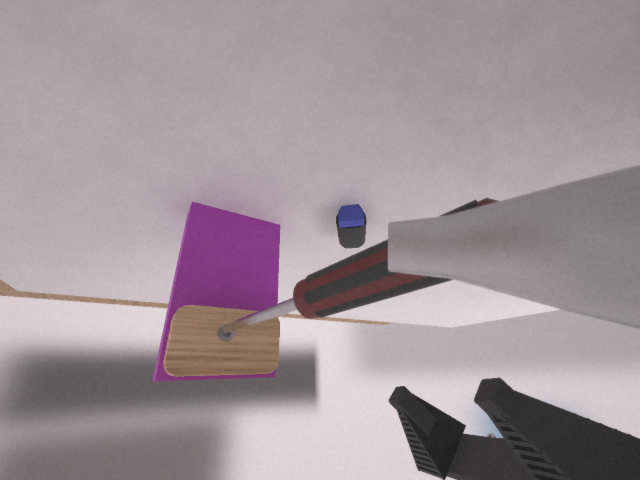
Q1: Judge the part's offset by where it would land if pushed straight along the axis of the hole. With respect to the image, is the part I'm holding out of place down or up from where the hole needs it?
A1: up
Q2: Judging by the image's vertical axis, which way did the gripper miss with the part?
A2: Up
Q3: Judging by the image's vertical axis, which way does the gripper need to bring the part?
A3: Down
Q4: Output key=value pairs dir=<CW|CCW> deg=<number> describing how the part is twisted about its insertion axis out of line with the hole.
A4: dir=CCW deg=13
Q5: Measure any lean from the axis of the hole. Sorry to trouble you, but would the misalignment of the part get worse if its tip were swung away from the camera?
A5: No
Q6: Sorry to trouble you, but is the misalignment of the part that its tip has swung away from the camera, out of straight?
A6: No
